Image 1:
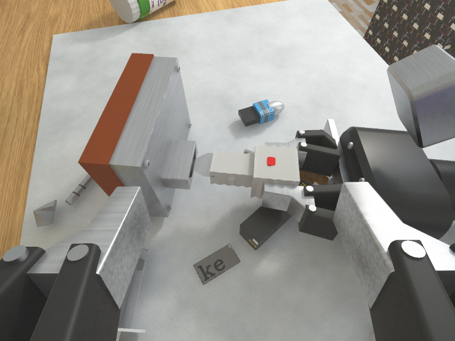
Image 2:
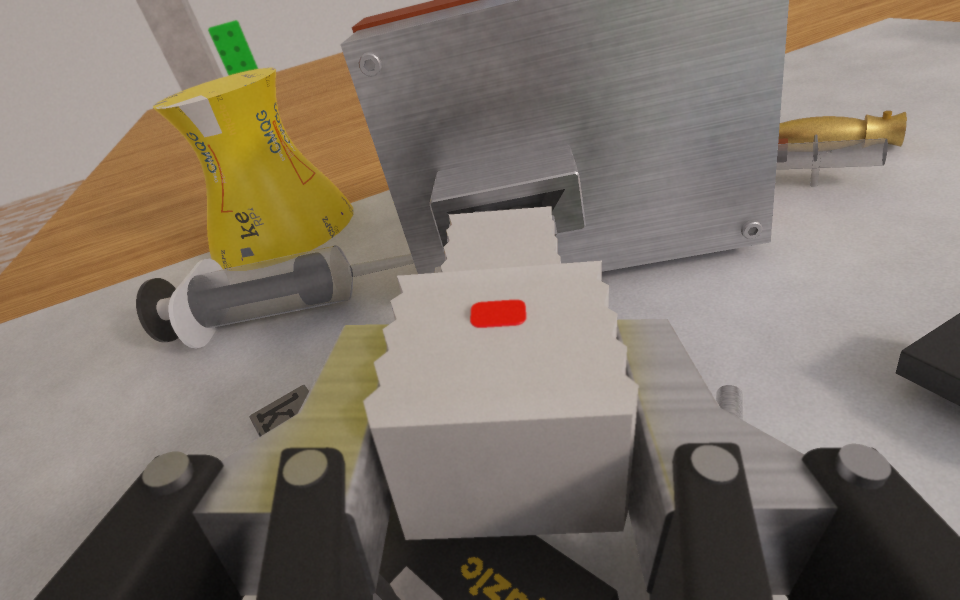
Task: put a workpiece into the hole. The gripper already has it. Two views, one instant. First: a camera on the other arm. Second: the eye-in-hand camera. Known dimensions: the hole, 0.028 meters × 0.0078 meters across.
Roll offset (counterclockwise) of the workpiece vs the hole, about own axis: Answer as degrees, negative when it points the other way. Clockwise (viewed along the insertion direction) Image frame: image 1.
-7

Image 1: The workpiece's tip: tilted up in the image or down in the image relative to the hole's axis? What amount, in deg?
1 deg up

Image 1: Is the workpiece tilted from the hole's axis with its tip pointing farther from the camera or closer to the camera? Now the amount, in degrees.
1 deg closer

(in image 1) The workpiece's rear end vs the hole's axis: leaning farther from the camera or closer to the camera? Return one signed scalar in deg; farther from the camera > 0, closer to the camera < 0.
1

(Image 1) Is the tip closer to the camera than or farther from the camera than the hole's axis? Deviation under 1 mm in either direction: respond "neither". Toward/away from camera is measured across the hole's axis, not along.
closer

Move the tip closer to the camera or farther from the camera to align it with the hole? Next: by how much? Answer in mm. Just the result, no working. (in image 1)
1.9 mm farther

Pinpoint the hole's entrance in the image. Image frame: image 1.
[193, 165]

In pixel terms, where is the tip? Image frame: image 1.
[195, 165]

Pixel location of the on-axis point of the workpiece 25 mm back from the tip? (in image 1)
[229, 168]

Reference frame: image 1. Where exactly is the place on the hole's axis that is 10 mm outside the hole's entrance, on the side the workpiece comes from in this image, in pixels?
[206, 166]

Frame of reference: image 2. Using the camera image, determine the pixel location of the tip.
[502, 215]

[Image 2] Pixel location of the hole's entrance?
[508, 215]

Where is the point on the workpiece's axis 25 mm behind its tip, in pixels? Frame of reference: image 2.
[503, 273]

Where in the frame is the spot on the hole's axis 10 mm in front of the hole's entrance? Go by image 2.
[508, 235]

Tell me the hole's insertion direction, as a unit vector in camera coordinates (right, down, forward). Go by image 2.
[0.02, -0.57, 0.82]

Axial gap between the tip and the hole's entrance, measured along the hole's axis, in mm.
2.3 mm

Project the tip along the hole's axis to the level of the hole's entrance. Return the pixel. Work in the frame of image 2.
[502, 210]

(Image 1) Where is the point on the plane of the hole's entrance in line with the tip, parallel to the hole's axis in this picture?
[192, 165]

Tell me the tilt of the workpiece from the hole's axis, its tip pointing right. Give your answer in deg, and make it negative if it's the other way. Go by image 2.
0
